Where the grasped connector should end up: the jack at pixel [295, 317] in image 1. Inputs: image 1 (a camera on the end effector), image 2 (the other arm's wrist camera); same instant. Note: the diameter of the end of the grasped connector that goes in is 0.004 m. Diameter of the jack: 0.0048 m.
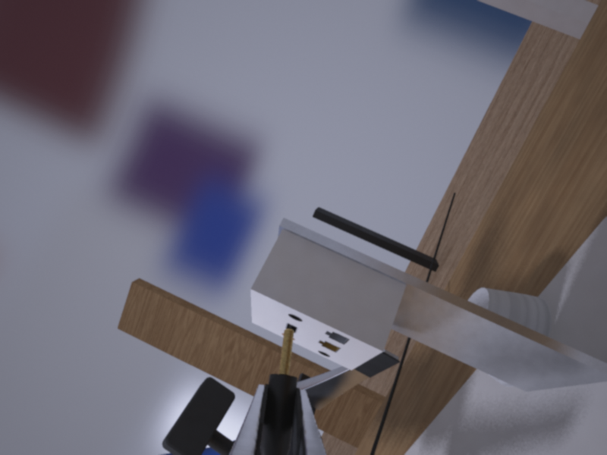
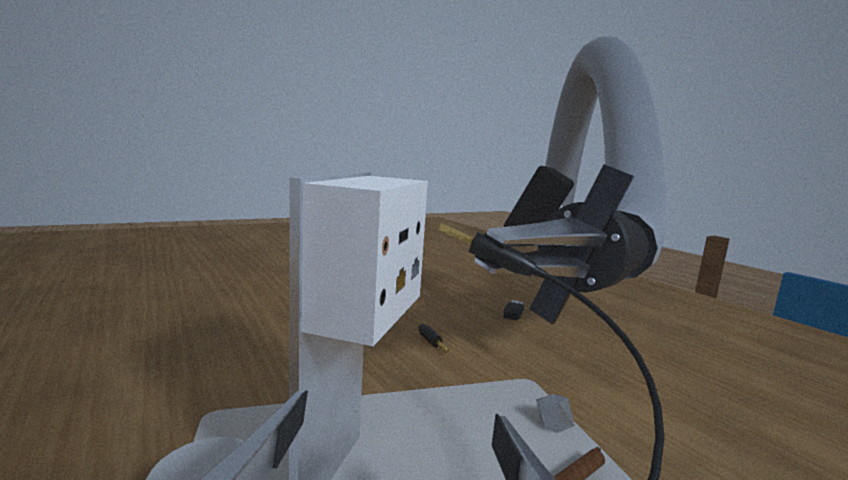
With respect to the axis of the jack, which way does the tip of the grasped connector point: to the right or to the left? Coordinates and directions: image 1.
Left

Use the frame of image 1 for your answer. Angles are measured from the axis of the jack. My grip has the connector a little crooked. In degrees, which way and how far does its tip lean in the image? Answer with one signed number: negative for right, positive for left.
18.1°

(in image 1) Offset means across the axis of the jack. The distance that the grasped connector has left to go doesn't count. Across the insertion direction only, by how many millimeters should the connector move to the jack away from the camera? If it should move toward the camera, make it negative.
+10.3 mm

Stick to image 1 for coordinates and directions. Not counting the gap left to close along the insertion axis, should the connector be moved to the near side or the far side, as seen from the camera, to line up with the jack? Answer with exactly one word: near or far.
far
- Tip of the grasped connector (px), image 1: (289, 329)
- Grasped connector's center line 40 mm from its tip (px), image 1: (275, 440)
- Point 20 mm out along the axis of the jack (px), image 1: (275, 361)
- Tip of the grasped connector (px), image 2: (439, 226)
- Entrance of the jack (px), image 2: (418, 227)
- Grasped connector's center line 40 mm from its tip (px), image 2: (515, 261)
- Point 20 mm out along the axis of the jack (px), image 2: (459, 232)
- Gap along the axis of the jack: 8.0 mm
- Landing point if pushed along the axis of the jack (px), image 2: (424, 224)
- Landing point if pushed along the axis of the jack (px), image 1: (297, 311)

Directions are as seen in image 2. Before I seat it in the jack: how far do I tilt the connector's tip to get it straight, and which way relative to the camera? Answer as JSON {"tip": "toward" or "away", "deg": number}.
{"tip": "away", "deg": 3.7}

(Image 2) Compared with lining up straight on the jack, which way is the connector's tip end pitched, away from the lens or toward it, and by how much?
Toward the lens, 3.7°
